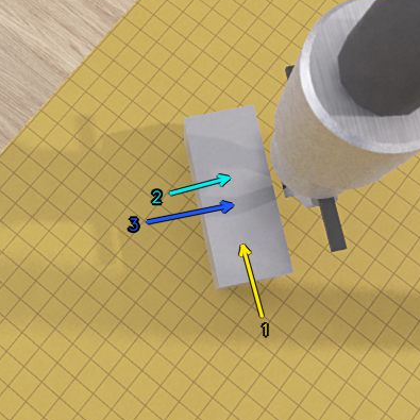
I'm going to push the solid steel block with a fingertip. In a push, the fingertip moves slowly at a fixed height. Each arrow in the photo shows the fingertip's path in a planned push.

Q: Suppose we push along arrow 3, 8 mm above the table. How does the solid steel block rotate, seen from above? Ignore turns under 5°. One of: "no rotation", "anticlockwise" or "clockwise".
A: no rotation
